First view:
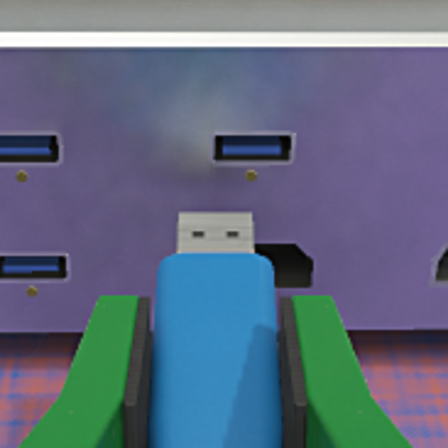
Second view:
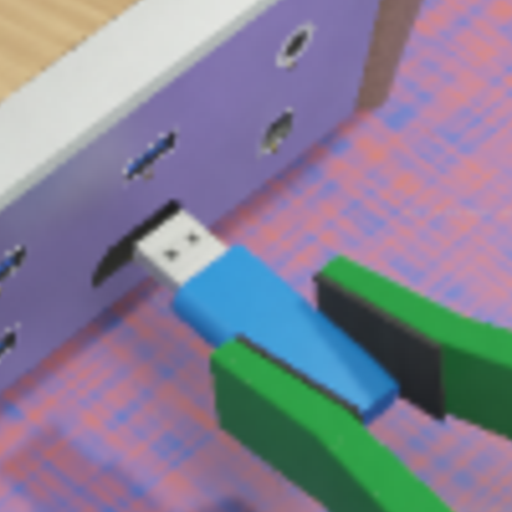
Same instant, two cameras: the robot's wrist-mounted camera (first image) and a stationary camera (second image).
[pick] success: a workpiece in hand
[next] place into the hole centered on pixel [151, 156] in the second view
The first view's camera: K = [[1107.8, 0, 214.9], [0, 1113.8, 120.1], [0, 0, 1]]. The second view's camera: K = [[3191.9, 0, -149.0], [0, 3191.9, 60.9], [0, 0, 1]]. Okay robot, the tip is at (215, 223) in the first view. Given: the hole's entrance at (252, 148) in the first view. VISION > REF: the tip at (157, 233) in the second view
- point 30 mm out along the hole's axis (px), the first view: (265, 264)
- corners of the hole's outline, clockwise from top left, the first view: (214, 134), (291, 134), (289, 161), (213, 161)
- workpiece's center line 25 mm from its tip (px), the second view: (259, 323)
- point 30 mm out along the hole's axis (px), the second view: (277, 257)
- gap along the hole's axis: 9 mm
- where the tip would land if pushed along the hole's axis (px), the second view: (122, 205)
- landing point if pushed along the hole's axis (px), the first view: (213, 192)

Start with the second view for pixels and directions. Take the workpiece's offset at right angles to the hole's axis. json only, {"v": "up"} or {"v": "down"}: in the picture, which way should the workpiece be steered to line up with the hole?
{"v": "up"}

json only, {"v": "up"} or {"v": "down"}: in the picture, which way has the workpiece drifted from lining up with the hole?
{"v": "down"}

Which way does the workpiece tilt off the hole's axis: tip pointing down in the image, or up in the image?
up

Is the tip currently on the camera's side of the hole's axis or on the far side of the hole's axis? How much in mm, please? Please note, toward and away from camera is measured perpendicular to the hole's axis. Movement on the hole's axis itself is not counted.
4 mm to the far side

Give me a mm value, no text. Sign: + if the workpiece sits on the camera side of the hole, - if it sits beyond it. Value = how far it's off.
-4
